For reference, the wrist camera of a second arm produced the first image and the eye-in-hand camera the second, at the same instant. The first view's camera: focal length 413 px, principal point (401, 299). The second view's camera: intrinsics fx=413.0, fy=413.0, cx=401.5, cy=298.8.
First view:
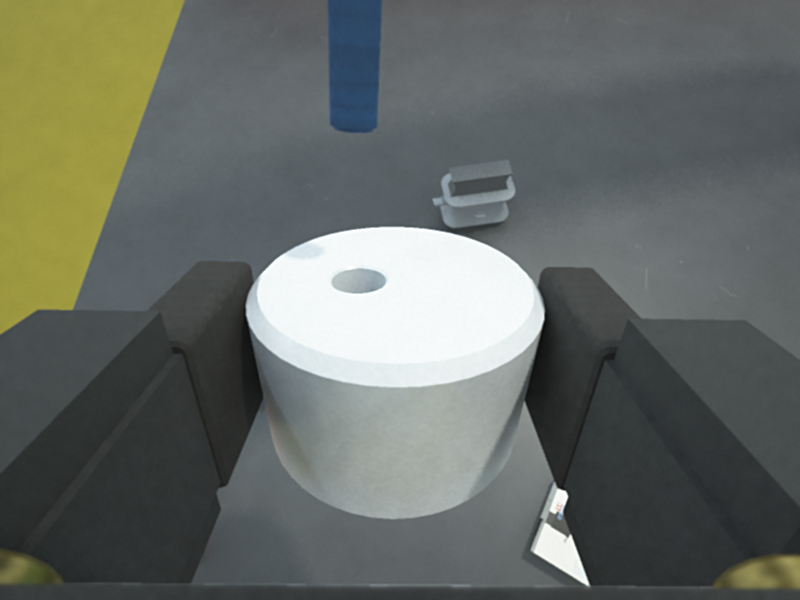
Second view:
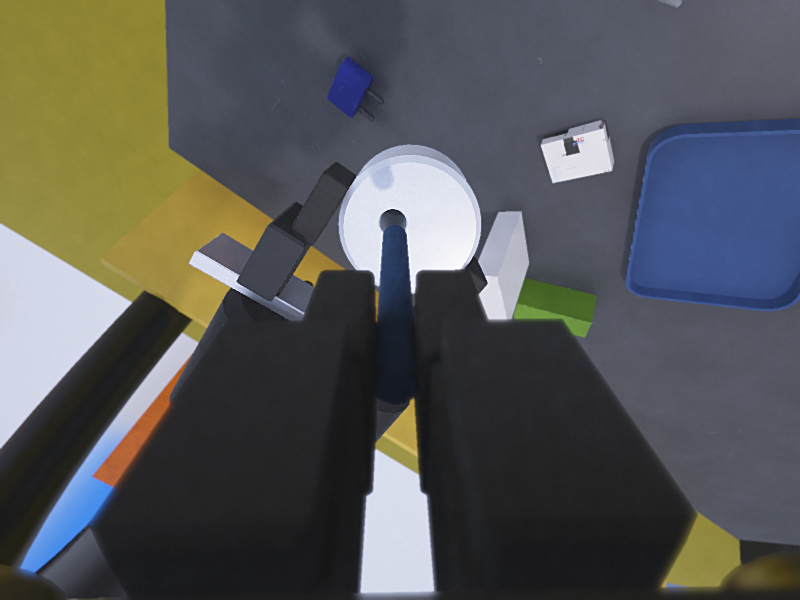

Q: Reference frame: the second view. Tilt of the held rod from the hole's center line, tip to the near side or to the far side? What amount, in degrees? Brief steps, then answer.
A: If it were straight, the held rod would be seen about 18° from end-on
It's seen about 20° from end-on
Its back end leans 20 - 18 = 2° to the far side, so its tip points to the near side
=> Near side, 2°
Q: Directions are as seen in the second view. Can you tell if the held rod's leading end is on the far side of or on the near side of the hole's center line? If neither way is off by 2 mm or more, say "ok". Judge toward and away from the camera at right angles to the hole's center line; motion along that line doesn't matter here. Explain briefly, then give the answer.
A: The second view: tip at (394, 235), hole at (392, 223)
The first view: tip at (353, 129), hole at (358, 278)
Let g be the gap along the axis, d the offset away from the second view's camera, and s the offset to the right in the second view
s ≈ 1.2 mm
In the second view it looks 3.4 mm out along the axis: 0.29 g + 0.96 d - 0.01 s = 3.4
In the first view it looks 21.2 mm out along the axis: 0.88 g - 0.45 d + 0.16 s = 21.2
Solving: g = 22.3 mm, d = -3.2 mm
=> Near side
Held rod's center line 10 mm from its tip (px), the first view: (354, 47)
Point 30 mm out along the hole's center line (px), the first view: (350, 68)
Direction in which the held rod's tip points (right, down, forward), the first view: [-0.07, 0.85, 0.52]
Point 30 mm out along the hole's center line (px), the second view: (387, 255)
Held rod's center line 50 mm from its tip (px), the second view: (395, 335)
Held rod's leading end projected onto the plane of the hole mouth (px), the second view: (397, 214)
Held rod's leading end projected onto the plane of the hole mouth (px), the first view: (358, 269)
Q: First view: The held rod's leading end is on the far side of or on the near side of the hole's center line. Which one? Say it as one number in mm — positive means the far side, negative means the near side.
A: 3.4
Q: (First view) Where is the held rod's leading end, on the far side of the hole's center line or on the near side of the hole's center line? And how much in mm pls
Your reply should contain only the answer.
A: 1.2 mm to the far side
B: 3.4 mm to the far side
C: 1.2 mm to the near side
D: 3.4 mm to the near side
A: B
